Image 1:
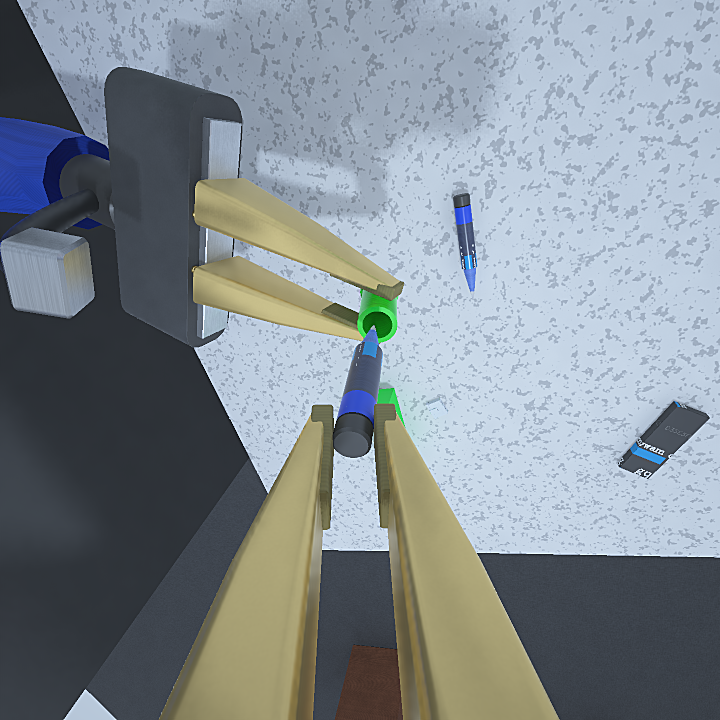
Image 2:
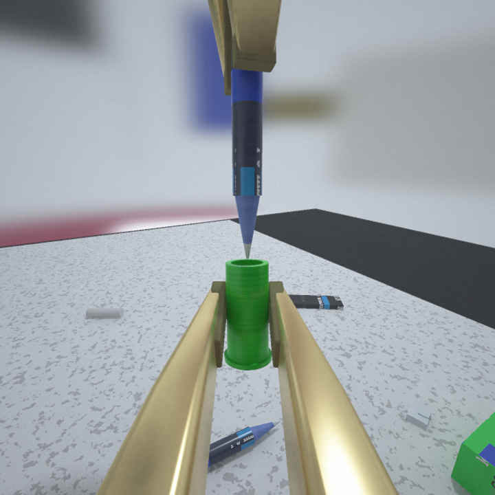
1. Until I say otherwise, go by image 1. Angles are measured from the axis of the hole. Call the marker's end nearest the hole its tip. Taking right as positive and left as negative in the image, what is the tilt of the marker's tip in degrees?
3°
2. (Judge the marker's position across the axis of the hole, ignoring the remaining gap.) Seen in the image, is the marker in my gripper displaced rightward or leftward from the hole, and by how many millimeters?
Leftward, 2 mm
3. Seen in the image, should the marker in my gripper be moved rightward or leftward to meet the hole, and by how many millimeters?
Rightward, 2 mm
